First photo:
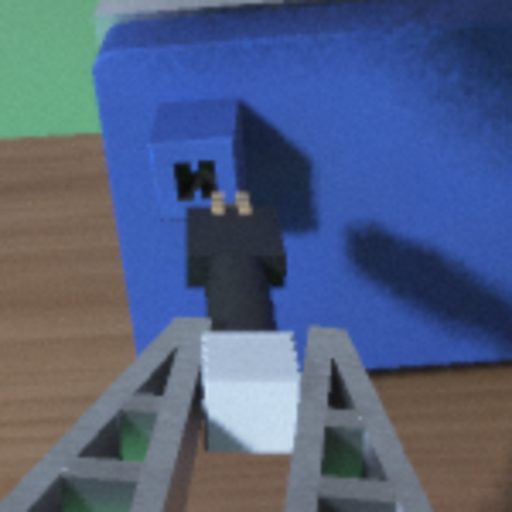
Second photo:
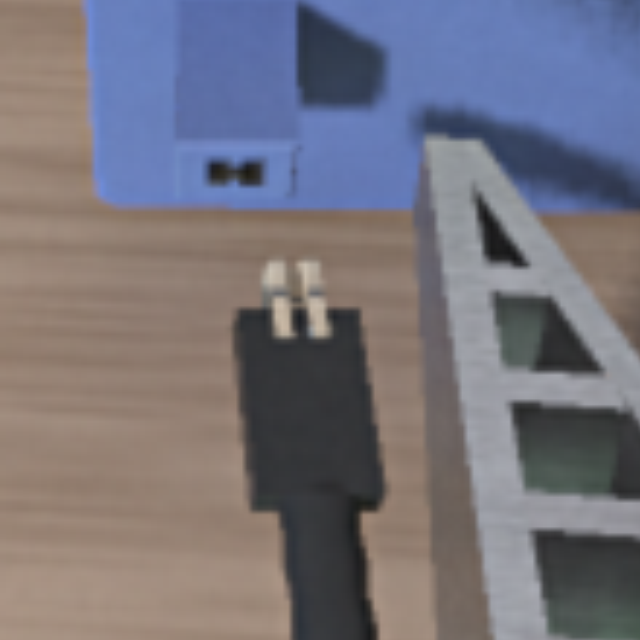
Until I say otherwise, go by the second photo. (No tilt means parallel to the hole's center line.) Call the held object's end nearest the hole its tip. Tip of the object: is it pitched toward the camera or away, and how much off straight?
Away, 5°
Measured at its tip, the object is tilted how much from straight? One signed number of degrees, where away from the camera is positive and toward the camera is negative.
+5°
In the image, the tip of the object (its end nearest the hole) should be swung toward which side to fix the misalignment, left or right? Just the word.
right
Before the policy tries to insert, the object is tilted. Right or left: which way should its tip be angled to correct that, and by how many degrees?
Right, 5 degrees
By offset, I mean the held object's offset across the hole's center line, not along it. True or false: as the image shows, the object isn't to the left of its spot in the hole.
True
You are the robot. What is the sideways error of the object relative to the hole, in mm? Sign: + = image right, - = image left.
+5.3 mm
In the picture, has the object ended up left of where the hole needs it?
No
